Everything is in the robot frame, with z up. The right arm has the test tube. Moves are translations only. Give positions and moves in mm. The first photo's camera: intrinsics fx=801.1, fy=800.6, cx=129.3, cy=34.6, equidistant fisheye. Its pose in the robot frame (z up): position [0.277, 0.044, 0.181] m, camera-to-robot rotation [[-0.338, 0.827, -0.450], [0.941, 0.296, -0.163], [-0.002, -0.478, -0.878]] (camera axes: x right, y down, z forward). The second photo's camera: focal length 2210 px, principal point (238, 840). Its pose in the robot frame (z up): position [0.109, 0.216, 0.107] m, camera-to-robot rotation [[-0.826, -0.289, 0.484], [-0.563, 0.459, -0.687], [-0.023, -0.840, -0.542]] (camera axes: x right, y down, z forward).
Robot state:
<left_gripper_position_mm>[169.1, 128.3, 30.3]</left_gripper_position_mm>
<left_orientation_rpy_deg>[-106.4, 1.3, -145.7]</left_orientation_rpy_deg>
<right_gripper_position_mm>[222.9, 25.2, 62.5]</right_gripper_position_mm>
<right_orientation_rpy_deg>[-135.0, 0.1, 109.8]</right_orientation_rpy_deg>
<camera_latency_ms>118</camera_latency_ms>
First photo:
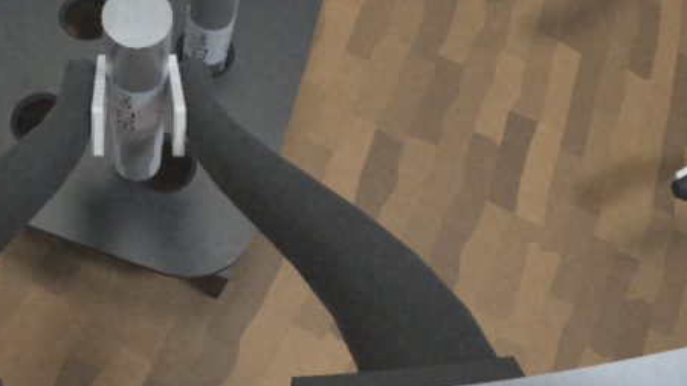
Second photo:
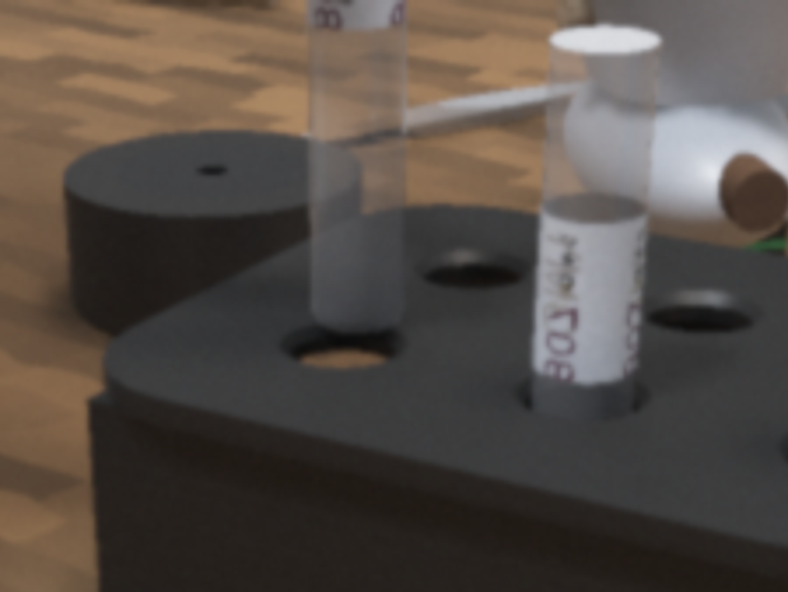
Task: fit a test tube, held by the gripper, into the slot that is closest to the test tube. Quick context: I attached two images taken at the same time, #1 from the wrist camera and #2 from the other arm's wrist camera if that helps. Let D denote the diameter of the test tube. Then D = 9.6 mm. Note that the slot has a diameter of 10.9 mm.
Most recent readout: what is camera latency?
118 ms
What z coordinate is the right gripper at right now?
62.5
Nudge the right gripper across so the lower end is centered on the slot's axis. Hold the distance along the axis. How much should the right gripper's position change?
[-1.5, 5.5, 0.0]
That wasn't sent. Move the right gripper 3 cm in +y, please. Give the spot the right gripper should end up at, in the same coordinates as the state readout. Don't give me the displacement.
[222.9, 55.2, 62.5]
